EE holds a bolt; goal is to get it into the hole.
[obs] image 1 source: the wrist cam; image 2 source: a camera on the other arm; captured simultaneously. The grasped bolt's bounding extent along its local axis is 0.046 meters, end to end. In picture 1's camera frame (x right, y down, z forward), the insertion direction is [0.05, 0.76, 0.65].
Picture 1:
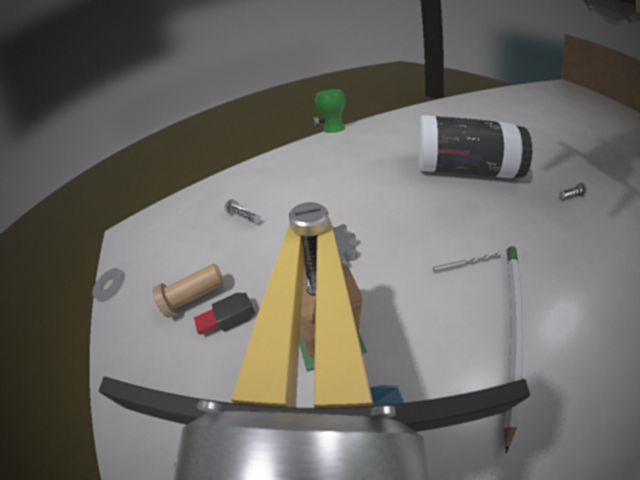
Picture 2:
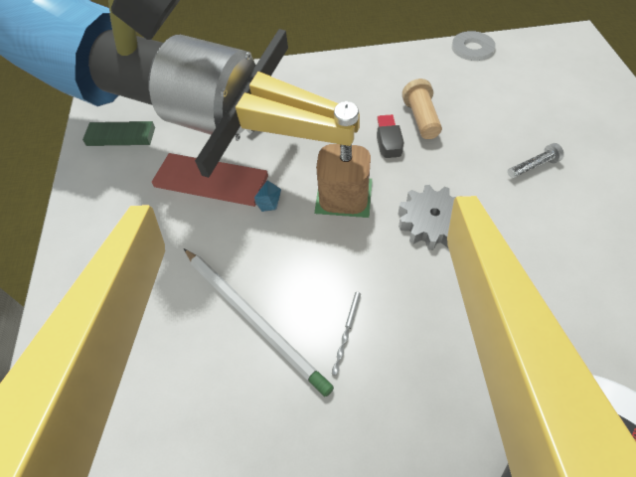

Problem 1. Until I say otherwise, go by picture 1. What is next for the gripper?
It's lined up and straight, so push it straight in.
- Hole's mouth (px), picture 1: (315, 289)
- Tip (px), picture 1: (315, 289)
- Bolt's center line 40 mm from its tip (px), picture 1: (309, 223)
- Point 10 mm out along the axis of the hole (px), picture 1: (314, 275)
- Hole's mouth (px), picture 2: (345, 157)
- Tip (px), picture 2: (345, 156)
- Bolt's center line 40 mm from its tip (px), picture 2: (346, 116)
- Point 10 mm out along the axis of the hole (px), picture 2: (345, 147)
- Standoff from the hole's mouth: 0.2 mm
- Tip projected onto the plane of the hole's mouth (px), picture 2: (345, 157)
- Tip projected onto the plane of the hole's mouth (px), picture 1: (315, 289)
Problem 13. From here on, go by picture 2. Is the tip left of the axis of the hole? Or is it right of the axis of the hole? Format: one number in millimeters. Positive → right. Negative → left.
0.0
